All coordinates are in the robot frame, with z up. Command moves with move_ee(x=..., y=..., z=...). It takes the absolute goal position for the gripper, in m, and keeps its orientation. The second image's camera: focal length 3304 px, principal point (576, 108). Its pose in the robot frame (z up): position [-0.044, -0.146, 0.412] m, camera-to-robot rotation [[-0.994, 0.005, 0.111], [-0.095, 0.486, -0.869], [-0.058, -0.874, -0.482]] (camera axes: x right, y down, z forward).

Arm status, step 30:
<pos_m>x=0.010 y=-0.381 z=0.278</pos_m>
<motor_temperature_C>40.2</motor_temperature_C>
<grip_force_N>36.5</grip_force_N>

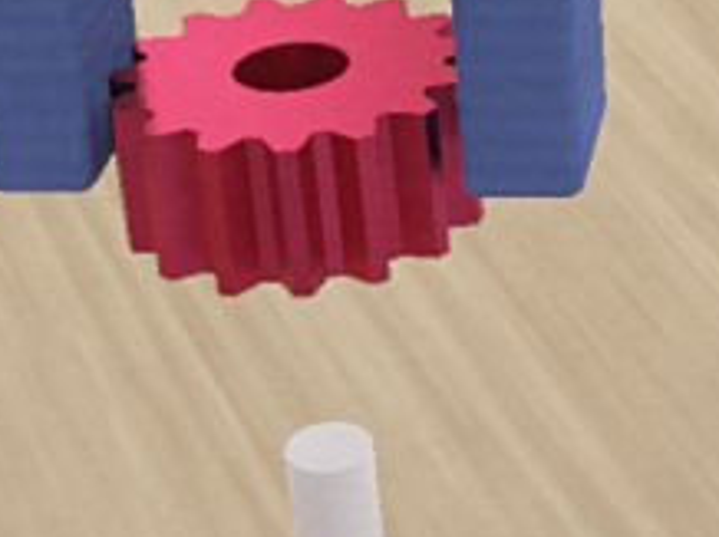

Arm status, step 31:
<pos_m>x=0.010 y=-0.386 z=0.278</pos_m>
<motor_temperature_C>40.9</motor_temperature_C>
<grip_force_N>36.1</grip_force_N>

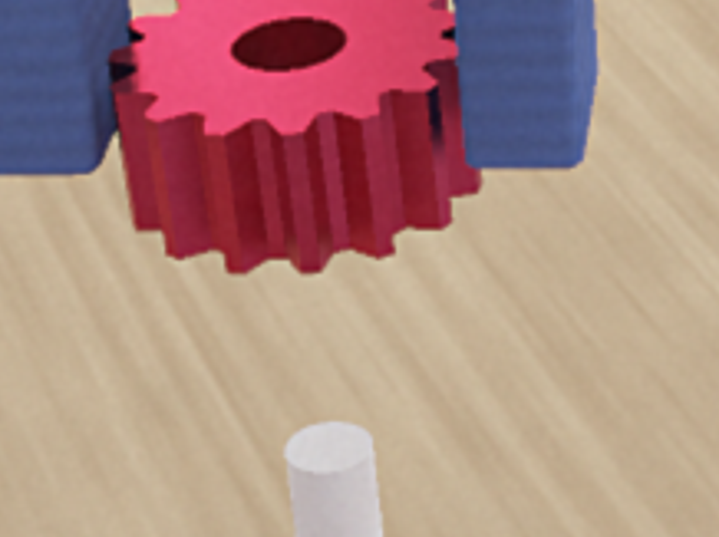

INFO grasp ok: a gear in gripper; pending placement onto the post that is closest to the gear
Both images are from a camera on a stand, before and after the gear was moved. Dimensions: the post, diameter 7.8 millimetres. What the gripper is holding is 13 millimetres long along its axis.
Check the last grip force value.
36.1 N
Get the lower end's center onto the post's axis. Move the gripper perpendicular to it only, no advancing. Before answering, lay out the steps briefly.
Now at x=0.010 y=-0.386 z=0.278
Move by x=0.000 y=0.003 z=0.000
x: 0.010 + 0.000 = 0.010
y: -0.386 + 0.003 = -0.383
z: 0.278 + 0.000 = 0.278
So: move_ee(x=0.010, y=-0.383, z=0.278)
